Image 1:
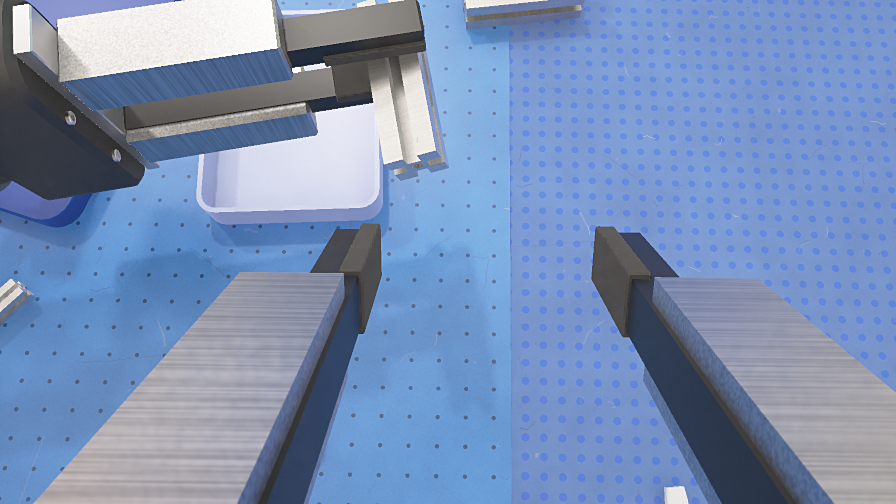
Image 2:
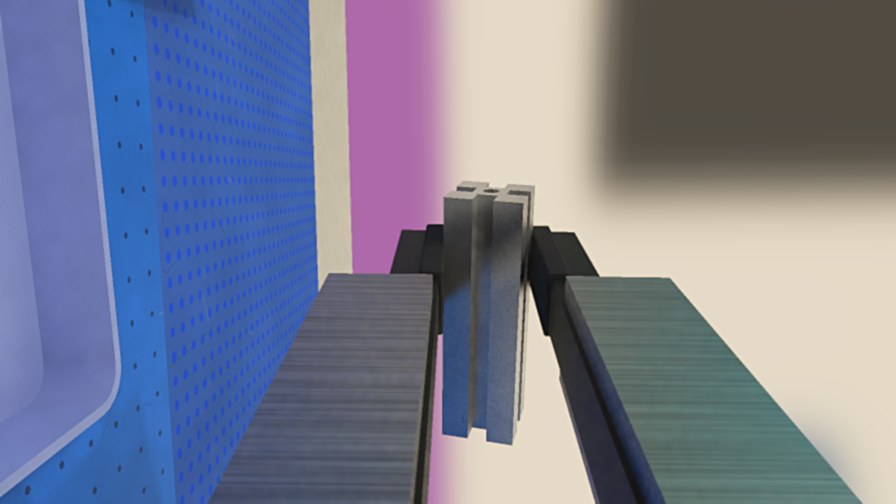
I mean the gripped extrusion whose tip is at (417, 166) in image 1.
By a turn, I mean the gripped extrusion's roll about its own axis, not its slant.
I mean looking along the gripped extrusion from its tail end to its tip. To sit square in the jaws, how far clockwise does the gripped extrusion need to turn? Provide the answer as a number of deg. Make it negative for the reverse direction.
-14

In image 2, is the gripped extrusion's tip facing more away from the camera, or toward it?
away

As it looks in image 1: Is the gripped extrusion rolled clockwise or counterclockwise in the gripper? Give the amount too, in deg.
counterclockwise, 14°

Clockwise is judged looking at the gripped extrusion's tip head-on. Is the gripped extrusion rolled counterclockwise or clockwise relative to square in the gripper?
counterclockwise

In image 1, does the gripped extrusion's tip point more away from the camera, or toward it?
toward

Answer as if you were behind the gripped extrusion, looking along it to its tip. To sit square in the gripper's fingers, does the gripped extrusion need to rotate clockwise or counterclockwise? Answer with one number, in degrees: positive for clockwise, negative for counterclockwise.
-14
